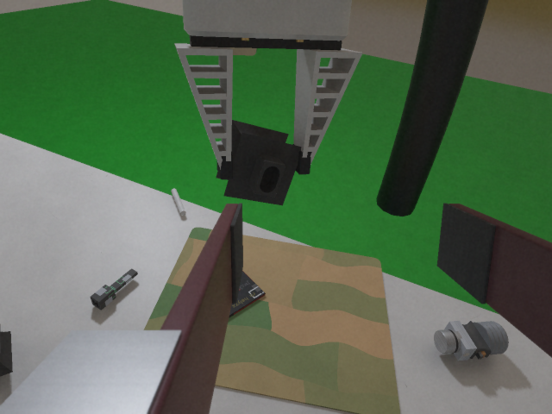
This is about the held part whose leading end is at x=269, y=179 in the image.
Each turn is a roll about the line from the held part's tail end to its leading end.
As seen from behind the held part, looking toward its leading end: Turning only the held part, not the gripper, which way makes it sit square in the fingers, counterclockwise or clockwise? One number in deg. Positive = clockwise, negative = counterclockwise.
16
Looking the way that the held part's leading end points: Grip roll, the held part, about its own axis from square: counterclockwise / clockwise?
counterclockwise
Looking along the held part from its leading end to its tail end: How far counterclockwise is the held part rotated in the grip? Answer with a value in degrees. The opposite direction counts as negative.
-16
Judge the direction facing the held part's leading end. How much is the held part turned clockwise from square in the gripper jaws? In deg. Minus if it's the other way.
16
